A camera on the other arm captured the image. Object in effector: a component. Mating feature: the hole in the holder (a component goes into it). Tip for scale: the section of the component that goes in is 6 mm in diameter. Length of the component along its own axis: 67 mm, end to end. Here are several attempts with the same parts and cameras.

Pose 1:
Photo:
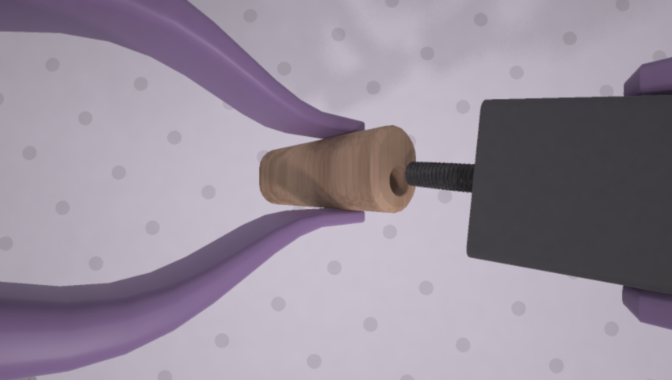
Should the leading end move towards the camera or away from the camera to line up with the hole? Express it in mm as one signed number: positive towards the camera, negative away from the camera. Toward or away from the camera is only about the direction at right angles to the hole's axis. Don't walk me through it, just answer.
0

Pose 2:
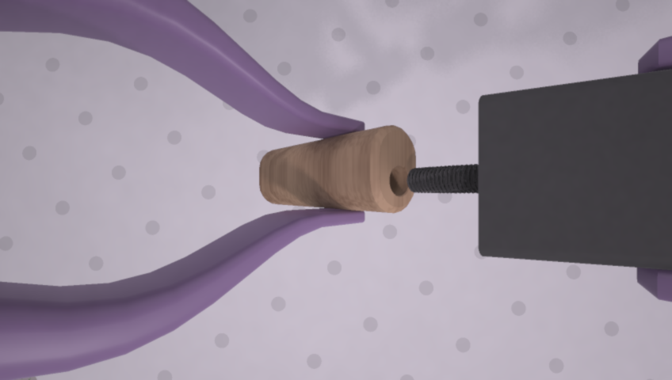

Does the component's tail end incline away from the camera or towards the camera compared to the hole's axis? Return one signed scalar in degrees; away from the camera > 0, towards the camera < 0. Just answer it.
0

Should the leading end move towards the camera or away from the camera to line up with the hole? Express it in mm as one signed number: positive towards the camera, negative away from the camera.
0

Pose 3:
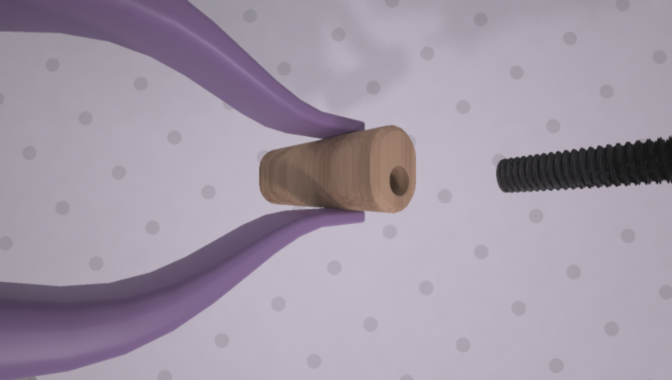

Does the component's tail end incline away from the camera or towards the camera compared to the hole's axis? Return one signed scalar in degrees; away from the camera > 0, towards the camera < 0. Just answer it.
-1

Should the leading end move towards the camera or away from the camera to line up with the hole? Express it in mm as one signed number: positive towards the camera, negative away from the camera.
-5

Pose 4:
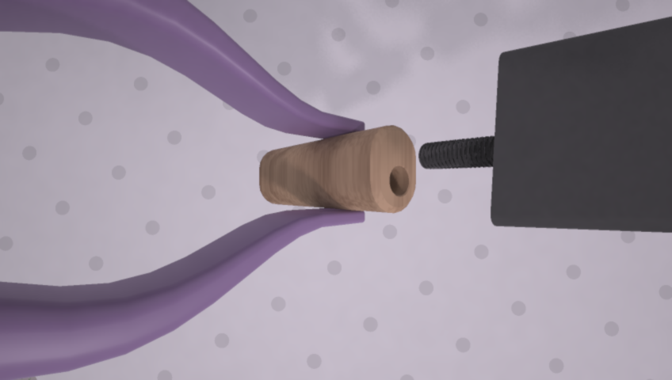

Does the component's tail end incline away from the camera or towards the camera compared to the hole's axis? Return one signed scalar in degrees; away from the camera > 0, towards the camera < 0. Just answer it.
-3

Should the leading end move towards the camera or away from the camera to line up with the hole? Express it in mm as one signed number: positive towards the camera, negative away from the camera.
0

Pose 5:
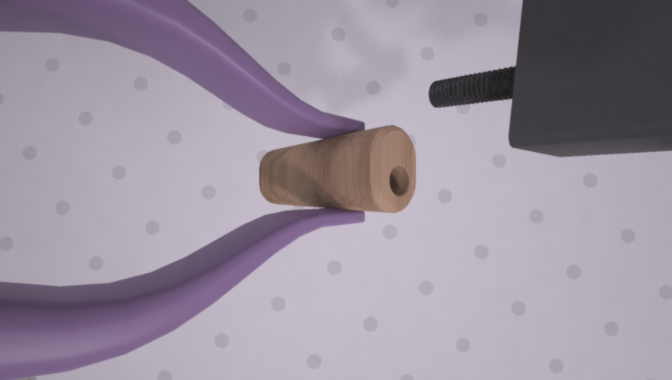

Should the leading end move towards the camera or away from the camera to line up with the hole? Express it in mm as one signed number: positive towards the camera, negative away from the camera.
4

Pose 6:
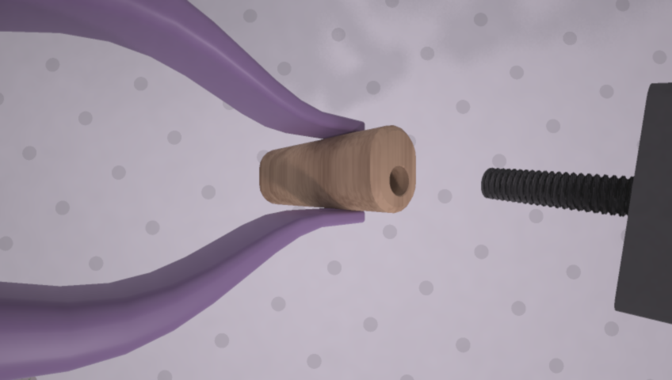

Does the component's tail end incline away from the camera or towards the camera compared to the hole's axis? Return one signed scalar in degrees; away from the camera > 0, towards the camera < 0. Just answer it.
-1

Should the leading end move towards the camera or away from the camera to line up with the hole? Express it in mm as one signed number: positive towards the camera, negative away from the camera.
-1

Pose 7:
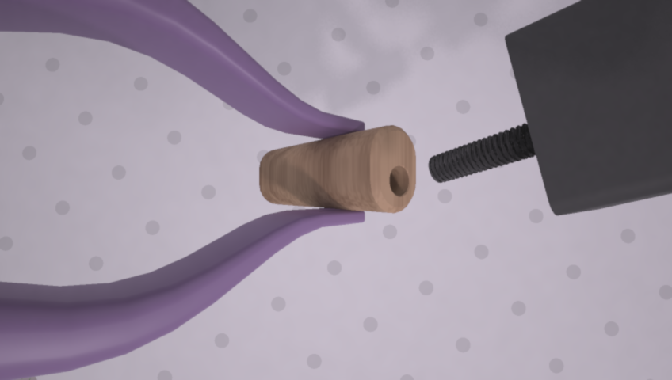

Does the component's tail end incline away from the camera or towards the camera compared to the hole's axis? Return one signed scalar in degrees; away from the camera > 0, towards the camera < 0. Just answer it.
2

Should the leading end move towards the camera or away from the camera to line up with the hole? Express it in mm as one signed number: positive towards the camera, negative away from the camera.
-3

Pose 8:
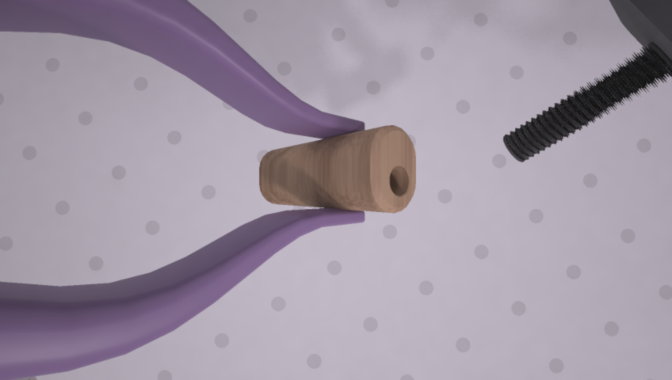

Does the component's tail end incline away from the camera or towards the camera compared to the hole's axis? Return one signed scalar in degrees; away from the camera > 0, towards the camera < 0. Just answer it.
4

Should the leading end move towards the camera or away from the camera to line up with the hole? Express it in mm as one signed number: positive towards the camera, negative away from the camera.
1
